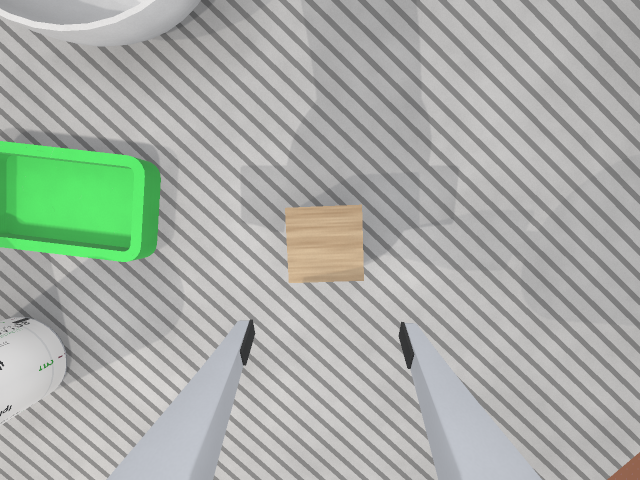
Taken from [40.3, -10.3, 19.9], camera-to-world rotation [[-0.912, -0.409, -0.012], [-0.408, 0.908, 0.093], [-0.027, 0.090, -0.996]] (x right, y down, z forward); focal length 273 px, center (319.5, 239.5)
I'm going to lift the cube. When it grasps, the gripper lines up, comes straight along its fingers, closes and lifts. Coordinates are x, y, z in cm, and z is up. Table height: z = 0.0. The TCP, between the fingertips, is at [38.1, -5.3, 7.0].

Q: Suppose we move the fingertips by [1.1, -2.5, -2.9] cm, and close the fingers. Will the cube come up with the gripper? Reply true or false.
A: true
